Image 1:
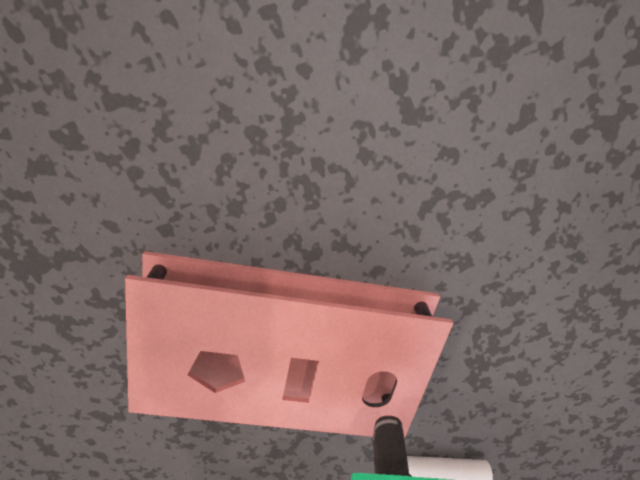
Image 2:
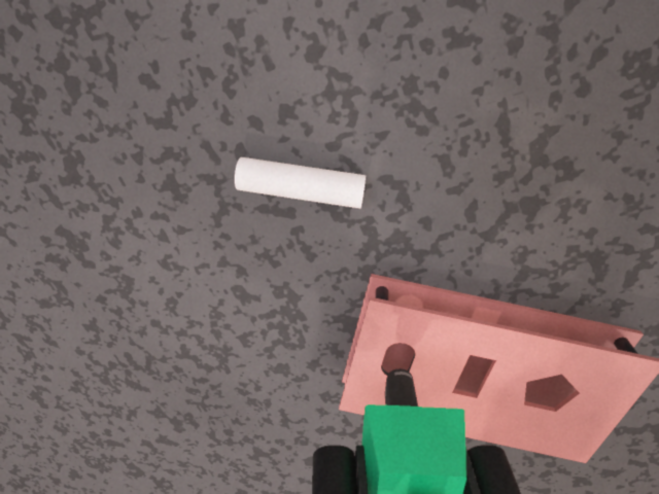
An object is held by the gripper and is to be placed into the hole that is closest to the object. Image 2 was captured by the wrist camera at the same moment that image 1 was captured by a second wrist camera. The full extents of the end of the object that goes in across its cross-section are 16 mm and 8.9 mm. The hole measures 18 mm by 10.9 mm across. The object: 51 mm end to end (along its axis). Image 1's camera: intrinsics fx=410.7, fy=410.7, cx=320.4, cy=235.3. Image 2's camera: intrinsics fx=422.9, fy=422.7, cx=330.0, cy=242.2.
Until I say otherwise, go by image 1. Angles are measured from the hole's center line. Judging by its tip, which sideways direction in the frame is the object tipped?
Right

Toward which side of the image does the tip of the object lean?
Right

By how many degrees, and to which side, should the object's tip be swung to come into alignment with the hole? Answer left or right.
5 degrees, left

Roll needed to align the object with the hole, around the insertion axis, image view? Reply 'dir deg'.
cw 9

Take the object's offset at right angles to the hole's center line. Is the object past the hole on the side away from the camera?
Yes

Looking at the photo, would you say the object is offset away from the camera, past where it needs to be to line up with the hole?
Yes
